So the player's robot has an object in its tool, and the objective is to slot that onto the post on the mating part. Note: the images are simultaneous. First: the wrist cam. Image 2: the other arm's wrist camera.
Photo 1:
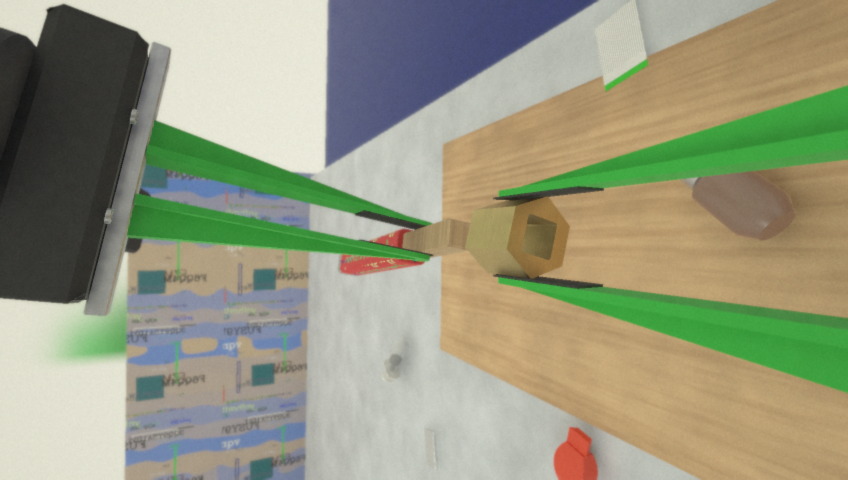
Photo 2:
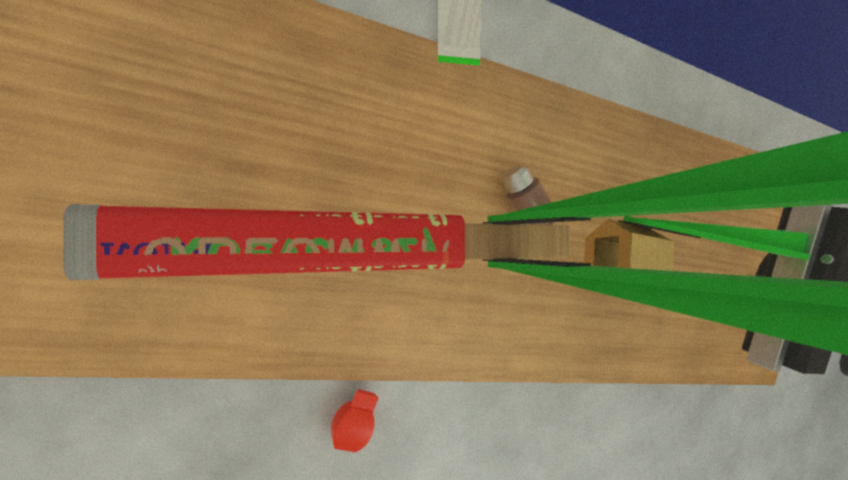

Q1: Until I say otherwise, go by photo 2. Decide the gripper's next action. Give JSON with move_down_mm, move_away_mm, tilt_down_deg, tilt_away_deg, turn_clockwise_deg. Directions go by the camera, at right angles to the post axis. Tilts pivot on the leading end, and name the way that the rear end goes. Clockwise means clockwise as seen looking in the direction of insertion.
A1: {"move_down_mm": -4.6, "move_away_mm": -0.6, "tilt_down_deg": -8, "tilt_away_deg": -1, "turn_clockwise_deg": -4}
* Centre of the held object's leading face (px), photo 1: (494, 236)
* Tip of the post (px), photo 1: (460, 234)
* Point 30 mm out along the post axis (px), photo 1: (502, 223)
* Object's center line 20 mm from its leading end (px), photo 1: (529, 237)
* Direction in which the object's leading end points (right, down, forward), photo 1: [-0.45, -0.01, 0.89]
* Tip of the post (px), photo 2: (560, 241)
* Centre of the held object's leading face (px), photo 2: (605, 252)
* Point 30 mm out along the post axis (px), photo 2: (615, 241)
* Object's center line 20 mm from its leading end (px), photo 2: (639, 257)
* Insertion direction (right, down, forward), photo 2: [-0.92, 0.00, -0.38]
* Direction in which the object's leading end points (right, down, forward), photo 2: [-0.91, -0.14, -0.39]
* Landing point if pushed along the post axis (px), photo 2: (559, 252)
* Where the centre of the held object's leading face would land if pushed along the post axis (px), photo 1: (460, 244)
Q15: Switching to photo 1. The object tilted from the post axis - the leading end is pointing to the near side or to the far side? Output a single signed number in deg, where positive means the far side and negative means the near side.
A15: 3
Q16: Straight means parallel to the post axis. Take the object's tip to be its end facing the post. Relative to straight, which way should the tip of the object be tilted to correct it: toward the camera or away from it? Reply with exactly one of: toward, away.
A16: toward
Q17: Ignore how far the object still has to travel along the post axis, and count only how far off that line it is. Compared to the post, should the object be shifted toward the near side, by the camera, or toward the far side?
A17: Toward the far side, 1 mm.
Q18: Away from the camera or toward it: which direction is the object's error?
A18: Toward the camera.
